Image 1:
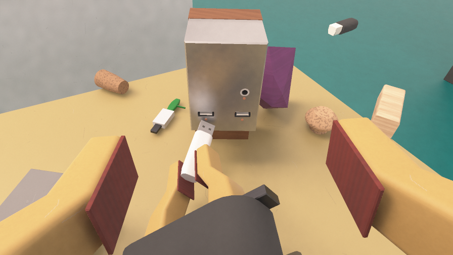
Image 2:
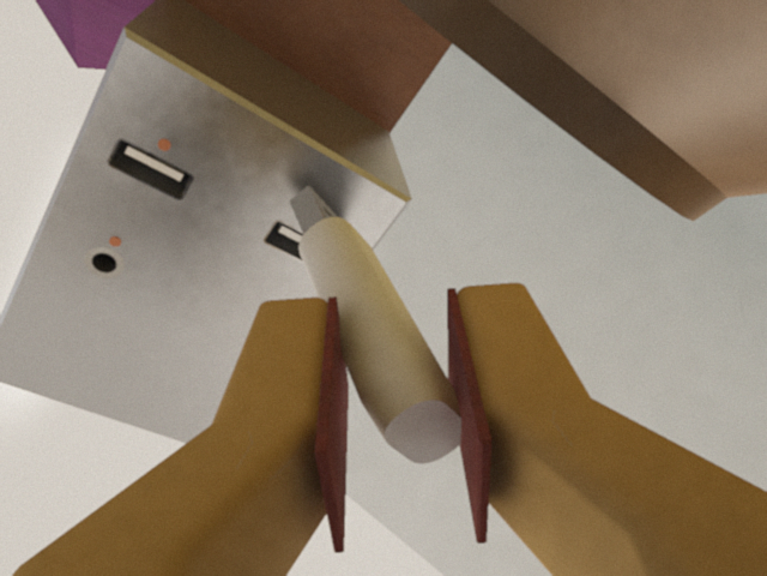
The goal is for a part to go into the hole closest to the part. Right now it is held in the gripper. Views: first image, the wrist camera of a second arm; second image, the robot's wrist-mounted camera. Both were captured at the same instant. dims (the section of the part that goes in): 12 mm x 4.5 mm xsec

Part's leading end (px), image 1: [207, 124]
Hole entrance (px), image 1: [205, 114]
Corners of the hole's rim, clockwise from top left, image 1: [197, 111], [214, 111], [214, 116], [197, 116]
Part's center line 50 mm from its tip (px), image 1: [189, 177]
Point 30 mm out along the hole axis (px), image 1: [204, 141]
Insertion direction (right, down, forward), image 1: [-0.01, -0.68, 0.73]
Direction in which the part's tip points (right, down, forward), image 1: [0.20, -0.72, 0.67]
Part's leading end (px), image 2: [318, 214]
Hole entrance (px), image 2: [300, 246]
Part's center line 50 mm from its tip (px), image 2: [424, 428]
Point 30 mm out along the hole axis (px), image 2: [300, 349]
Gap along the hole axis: 2.5 mm
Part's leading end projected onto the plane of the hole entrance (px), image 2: [318, 208]
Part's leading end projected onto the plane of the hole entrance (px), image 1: [207, 122]
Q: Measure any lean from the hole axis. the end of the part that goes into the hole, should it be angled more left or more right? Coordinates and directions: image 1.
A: left
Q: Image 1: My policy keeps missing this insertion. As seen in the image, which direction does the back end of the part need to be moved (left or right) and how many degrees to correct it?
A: Right, 12 degrees
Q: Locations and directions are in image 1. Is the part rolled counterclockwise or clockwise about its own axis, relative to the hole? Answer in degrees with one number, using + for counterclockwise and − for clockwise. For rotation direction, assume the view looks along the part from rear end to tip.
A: -21
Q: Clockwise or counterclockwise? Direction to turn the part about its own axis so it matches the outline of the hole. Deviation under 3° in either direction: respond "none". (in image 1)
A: Counterclockwise
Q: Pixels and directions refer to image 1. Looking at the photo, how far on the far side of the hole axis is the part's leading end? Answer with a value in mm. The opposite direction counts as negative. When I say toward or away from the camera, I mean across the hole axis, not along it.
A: 8.5
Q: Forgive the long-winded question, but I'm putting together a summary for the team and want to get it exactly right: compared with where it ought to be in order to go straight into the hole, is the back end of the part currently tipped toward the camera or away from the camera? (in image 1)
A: Away
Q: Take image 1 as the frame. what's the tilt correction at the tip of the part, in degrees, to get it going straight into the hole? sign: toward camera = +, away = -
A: -5°
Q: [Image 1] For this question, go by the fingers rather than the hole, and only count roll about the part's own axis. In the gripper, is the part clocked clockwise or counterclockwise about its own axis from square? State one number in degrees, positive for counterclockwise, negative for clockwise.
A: 29
